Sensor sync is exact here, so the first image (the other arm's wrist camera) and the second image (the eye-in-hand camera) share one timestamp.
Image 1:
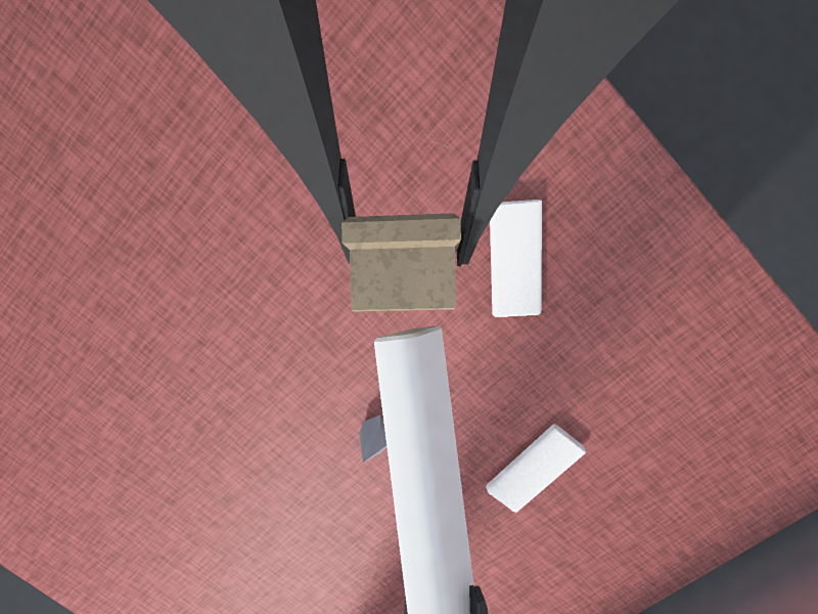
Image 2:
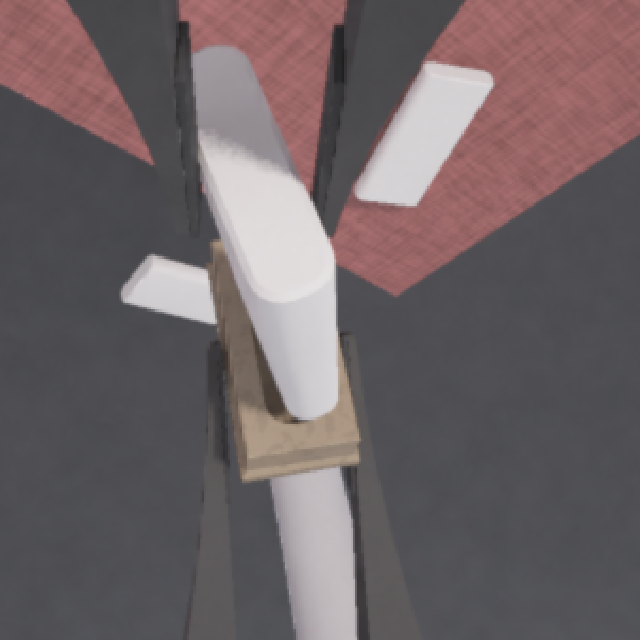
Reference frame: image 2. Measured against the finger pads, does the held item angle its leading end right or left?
Right

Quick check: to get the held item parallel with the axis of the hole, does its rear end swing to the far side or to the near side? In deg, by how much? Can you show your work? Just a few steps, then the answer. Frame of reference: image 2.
Leading end at (286, 335)
50 mm back along its center line: (270, 267)
If it were straight, that would be at (295, 249)
The difference has a component of 20.5 px to the near side
At about 4.95 px/mm, that's 20.5 / 4.95 = 4.1 mm
Its rear end leans asin(4.1 / 50) = 5° that way, so its leading end points to the far side
Final answer: Far side, 5 degrees

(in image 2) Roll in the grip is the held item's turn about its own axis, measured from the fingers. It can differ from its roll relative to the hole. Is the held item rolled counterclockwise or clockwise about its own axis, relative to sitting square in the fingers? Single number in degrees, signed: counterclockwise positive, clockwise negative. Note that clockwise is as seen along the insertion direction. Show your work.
Across its leading end, its midline runs from (265, 343) to (306, 327)
Square in the fingers, that would run from (264, 335) to (308, 335)
So it's rolled about 23° counterclockwise
Final answer: 23

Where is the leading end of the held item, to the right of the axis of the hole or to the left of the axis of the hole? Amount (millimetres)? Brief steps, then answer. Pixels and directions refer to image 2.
Leading end at (286, 335), hole at (282, 336)
Gap along the axis ≈ 7.9 mm
Pushed straight in, it lands at (284, 345)
Its miss has a component of 3.2 px right
Scale that way ≈ 4.16 px/mm
Offset = 3.2 / 4.16 = 0.8 mm
Final answer: Right, 0.8 mm

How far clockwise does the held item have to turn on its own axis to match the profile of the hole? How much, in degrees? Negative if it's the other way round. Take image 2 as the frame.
11

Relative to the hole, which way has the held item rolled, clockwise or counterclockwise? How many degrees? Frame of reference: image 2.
Counterclockwise, 11 degrees

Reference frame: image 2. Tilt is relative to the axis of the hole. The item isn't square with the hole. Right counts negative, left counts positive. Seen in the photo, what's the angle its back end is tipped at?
5°

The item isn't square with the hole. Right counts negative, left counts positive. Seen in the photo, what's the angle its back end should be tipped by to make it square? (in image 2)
-5°

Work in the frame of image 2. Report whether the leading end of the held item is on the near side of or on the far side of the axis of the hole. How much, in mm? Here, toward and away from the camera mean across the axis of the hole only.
Near side, 2.3 mm

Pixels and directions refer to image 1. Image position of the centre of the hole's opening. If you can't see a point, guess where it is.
(411, 304)

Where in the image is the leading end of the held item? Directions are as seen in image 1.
(410, 331)

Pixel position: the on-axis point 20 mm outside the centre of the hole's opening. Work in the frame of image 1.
(412, 368)

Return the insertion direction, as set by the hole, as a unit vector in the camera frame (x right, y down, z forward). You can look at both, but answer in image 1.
[-0.03, -1.00, -0.05]

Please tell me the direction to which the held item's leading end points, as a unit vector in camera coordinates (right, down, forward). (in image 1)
[-0.12, -0.99, 0.01]

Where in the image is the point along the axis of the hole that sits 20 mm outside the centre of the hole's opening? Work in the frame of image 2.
(285, 307)

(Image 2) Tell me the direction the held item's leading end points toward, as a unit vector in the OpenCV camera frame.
[0.11, 0.30, 0.95]

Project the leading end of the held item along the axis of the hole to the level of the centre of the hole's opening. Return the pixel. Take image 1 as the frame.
(410, 305)

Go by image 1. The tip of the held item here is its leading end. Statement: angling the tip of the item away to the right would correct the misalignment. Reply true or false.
true
